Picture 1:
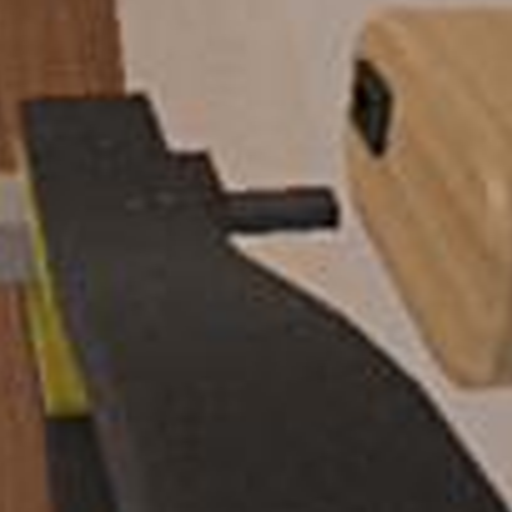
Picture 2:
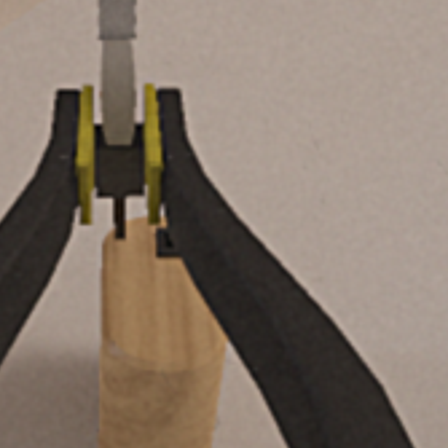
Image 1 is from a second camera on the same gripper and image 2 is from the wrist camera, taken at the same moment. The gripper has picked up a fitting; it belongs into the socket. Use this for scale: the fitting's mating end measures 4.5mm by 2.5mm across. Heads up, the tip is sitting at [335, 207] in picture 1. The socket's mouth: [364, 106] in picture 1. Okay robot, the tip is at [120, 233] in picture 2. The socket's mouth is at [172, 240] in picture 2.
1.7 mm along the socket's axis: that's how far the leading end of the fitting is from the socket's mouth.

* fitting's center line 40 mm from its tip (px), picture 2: [117, 44]
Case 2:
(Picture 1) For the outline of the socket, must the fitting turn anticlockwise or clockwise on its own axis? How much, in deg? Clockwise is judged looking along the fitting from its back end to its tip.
Unclear from this view: somewhere between 21 degrees clockwise and 17 degrees anticlockwise. I'd look again from closer, or from another side.
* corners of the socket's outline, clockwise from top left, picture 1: [358, 80], [373, 103], [369, 134], [355, 110]
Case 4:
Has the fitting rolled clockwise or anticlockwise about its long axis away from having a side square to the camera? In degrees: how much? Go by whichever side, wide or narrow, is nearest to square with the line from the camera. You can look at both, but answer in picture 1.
Hard to tell from this view: probably between 50 degrees clockwise and 0 degrees. A closer look or another angle would help.
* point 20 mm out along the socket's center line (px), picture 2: [178, 153]
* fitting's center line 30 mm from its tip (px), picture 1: [20, 225]
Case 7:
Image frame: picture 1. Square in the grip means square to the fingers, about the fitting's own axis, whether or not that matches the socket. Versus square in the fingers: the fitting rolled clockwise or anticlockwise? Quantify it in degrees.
Can't tell exactly from this view: probably between 29 degrees clockwise and 8 degrees anticlockwise. I'd look again from closer, or from another side.
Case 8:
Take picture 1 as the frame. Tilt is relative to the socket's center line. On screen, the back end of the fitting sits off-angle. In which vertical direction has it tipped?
Down
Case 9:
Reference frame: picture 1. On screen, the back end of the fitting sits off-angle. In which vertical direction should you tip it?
Up
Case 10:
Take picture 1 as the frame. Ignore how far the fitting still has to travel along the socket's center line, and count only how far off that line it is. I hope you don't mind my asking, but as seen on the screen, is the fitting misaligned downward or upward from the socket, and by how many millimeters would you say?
Downward, 9.2 mm
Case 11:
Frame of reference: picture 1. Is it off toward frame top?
No
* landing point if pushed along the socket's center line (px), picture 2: [119, 240]
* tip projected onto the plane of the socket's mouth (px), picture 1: [352, 206]
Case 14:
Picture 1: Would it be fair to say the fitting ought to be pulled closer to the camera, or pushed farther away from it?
pulled
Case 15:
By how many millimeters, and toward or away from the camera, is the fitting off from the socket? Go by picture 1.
4.4 mm away from the camera.
